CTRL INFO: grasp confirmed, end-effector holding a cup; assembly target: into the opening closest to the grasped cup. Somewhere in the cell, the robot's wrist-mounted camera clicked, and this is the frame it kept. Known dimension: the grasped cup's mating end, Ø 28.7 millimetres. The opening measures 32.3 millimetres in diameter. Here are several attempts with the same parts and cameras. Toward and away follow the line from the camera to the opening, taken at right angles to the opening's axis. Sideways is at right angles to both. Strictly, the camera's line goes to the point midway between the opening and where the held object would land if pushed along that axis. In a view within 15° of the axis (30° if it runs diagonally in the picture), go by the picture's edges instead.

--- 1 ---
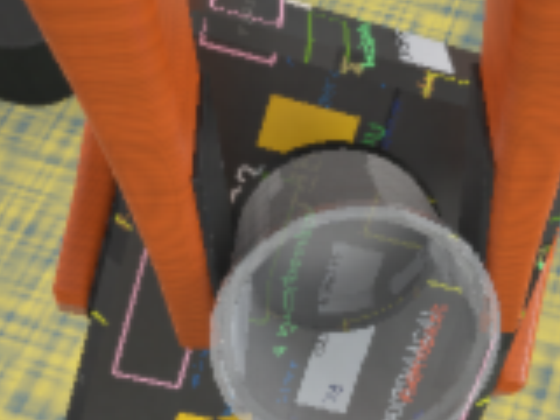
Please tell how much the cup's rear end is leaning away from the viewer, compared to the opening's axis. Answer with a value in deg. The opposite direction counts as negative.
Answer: -3

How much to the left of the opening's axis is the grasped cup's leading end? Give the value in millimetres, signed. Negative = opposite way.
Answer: -0.2

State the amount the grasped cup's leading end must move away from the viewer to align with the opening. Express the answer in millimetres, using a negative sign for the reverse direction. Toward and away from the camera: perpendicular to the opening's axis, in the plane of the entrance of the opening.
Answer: 2.9
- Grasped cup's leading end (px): (336, 243)
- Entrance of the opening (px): (335, 240)
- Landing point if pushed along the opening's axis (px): (335, 222)

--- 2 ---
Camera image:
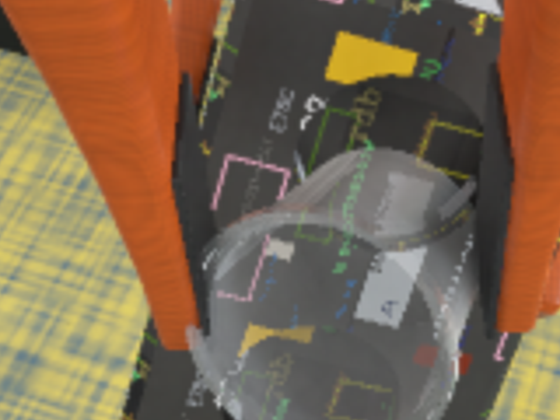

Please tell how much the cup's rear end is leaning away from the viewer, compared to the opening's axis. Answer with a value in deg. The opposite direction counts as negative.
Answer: -3

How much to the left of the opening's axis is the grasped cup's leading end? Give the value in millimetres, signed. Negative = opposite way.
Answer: 2.1

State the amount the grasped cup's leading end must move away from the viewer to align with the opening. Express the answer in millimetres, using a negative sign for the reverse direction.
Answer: 1.1
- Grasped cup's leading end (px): (388, 240)
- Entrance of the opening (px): (393, 166)
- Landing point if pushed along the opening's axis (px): (379, 161)

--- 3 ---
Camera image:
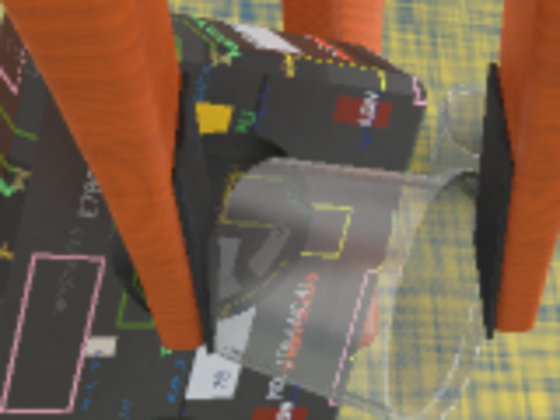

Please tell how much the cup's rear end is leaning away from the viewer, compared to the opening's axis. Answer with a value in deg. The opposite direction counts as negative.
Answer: 20

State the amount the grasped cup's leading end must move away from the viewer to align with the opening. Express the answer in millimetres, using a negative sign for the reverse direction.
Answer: 3.7
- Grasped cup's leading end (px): (262, 259)
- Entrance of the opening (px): (215, 229)
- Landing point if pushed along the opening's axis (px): (212, 204)

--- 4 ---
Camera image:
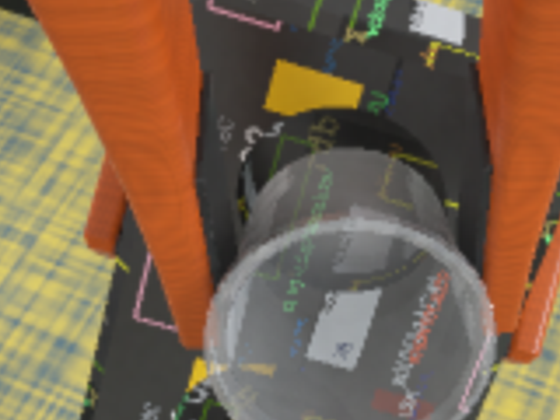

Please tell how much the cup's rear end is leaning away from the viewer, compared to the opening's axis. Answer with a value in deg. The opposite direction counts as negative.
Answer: -3

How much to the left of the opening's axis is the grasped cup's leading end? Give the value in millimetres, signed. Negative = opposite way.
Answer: -2.1

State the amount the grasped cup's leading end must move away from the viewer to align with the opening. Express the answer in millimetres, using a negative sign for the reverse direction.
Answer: 1.3
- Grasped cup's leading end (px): (347, 239)
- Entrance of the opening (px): (341, 203)
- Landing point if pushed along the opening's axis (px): (356, 199)

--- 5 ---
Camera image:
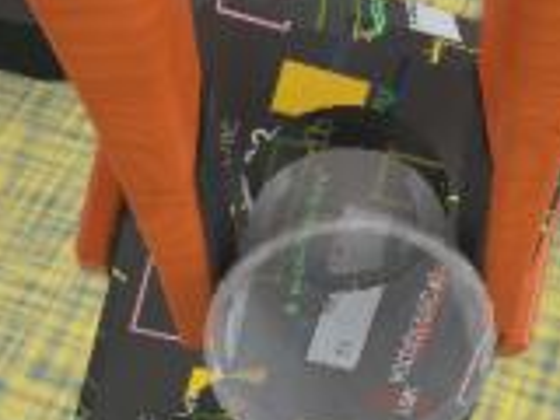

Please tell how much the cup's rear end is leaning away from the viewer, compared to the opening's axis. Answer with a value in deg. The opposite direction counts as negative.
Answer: 0

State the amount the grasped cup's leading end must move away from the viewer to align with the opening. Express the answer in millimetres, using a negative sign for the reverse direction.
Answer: 1.2
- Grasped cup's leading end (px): (347, 239)
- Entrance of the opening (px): (345, 201)
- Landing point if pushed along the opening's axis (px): (345, 194)

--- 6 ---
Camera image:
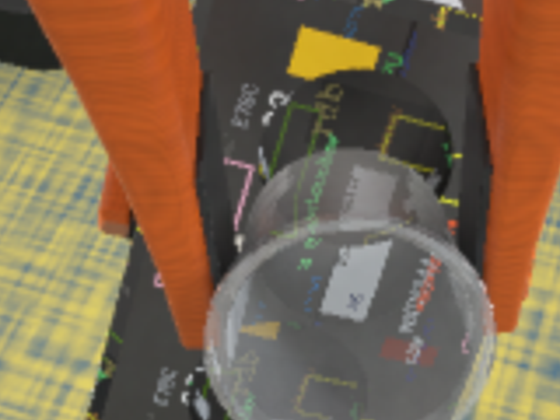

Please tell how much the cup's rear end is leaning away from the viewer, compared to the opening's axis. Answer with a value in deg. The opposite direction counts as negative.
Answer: 0

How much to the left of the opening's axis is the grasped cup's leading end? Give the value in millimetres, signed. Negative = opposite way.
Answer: 3.0

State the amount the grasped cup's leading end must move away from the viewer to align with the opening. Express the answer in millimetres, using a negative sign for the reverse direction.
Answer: 0.8
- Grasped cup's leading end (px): (347, 239)
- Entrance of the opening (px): (357, 160)
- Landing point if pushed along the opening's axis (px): (338, 158)

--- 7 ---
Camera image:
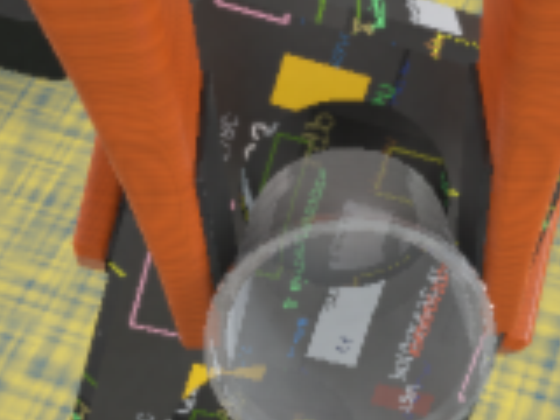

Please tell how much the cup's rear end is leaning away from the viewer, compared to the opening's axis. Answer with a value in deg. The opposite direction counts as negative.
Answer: 0

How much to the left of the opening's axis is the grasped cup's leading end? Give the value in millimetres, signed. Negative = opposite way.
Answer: 0.0

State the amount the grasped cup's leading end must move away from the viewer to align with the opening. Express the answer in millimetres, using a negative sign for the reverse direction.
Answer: 0.0
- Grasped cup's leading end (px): (347, 239)
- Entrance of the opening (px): (345, 196)
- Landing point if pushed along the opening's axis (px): (345, 196)

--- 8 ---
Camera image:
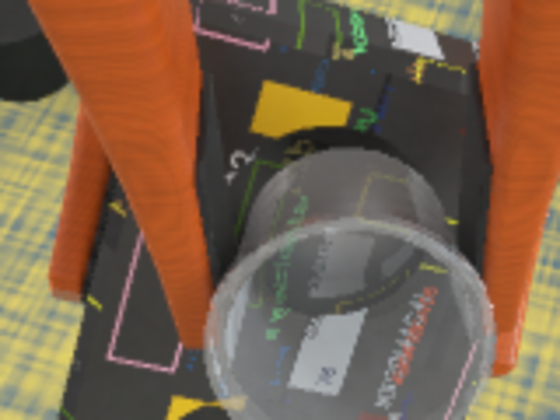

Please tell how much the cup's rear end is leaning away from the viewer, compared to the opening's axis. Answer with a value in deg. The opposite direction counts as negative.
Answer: 0

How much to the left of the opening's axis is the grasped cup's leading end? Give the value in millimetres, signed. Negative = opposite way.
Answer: -2.7

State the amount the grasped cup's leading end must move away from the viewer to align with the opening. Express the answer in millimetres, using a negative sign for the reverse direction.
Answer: 2.4
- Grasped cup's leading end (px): (347, 239)
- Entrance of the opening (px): (327, 224)
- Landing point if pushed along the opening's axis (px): (344, 208)
